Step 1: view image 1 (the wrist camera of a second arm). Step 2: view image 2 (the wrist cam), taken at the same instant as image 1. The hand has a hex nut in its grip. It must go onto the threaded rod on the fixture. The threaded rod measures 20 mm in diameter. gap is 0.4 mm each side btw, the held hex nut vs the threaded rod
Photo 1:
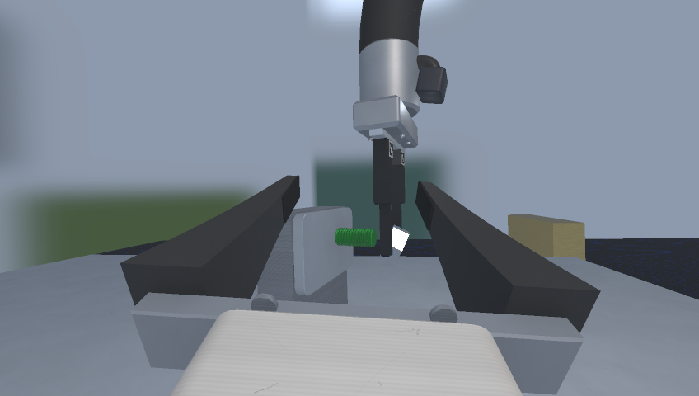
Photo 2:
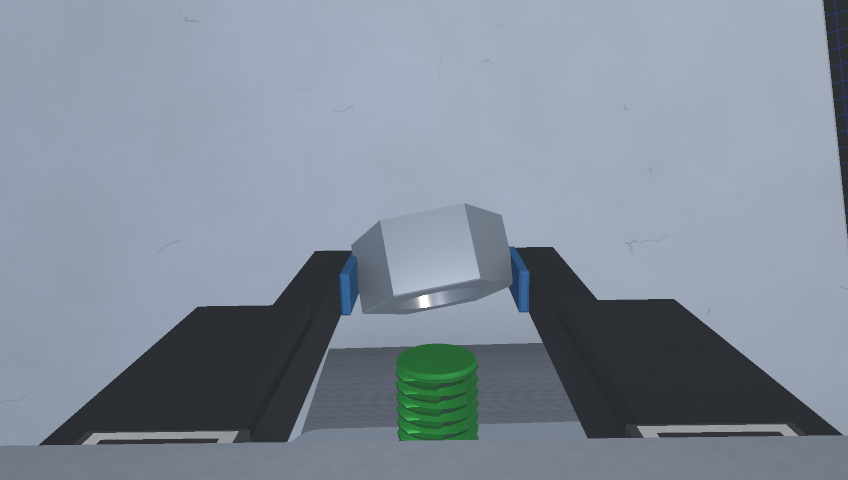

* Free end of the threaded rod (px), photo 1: (374, 237)
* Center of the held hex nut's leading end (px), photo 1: (387, 239)
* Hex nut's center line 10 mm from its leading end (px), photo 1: (396, 244)
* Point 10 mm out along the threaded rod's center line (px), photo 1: (383, 238)
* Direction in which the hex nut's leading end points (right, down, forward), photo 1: [-0.89, -0.42, 0.17]
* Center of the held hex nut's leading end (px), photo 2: (439, 298)
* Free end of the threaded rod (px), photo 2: (436, 358)
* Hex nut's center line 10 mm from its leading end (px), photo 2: (431, 257)
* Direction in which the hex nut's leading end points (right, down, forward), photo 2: [0.19, 0.95, -0.24]
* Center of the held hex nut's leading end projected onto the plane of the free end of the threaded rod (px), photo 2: (440, 355)
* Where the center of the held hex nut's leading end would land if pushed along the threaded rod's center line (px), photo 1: (373, 239)

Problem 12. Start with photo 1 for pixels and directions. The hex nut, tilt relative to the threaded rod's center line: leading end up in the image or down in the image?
Up

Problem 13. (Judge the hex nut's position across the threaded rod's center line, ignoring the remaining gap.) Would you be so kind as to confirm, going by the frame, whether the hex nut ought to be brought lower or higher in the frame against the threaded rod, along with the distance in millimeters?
Higher, 2 mm

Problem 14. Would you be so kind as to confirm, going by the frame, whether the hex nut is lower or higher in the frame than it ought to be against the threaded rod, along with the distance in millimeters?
Lower, 2 mm

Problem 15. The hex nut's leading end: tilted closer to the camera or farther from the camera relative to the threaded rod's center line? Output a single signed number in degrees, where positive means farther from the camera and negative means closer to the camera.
-15

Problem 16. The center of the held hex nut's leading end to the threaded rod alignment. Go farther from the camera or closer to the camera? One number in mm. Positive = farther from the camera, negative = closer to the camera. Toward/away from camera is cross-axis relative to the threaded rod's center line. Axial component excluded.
1
